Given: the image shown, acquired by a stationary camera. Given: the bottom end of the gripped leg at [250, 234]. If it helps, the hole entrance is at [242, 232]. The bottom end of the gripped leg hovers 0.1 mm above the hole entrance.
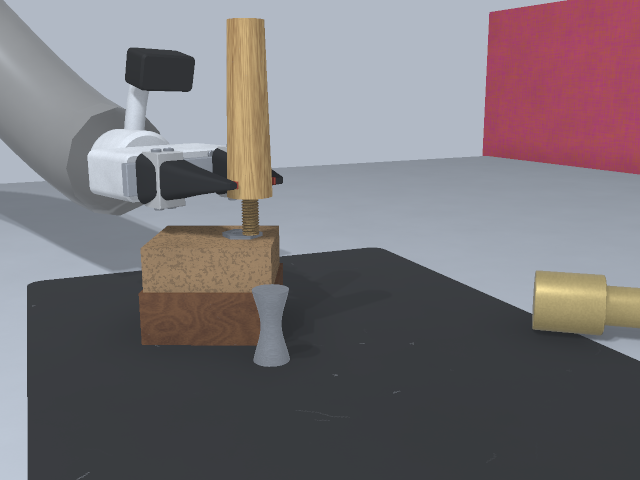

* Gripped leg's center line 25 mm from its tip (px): [249, 189]
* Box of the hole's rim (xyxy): [232, 230, 252, 234]
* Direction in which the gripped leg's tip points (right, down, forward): [0.00, 0.98, 0.21]
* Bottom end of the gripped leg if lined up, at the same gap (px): [242, 231]
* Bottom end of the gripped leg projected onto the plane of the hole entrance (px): [250, 234]
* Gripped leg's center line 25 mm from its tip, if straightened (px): [249, 189]

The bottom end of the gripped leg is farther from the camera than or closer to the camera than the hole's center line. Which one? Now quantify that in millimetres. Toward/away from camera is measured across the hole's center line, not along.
Can't tell exactly from this view: somewhere between 16 mm closer and 4 mm closer. A closer look or another angle would help.
